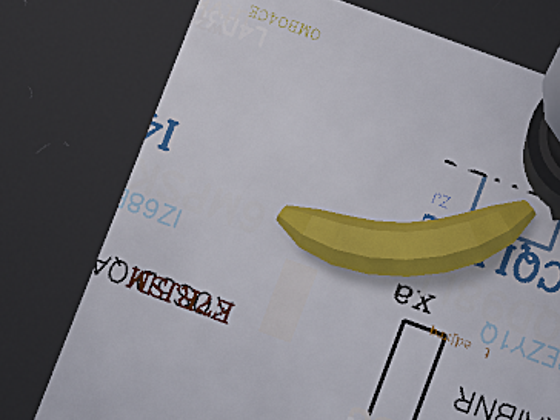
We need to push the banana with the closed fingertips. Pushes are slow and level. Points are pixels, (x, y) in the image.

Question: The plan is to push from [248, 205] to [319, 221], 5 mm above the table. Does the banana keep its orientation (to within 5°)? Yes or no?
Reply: Yes

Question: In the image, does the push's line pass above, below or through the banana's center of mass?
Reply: Through it

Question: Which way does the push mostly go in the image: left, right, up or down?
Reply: right
